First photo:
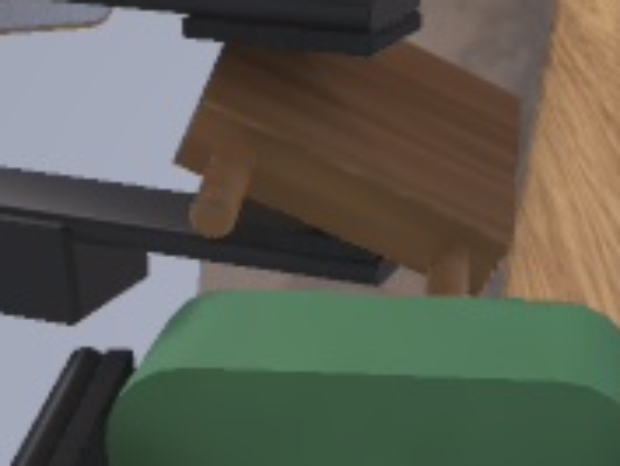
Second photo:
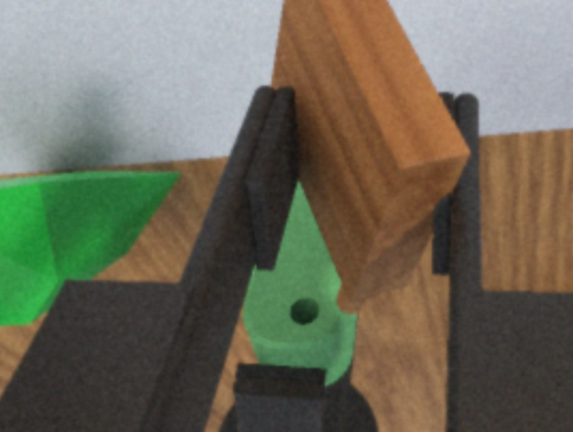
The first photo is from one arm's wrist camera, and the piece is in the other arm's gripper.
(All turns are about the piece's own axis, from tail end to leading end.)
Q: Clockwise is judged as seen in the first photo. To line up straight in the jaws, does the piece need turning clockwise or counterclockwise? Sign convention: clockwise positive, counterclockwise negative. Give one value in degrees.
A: -27

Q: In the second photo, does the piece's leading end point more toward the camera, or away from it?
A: Away

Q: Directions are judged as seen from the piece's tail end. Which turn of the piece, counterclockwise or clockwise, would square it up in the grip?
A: Clockwise

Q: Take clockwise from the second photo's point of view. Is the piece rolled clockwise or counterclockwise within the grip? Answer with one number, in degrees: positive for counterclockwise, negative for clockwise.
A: 27

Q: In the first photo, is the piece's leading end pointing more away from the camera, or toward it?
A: Toward

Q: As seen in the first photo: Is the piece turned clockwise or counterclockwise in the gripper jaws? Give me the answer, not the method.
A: Clockwise
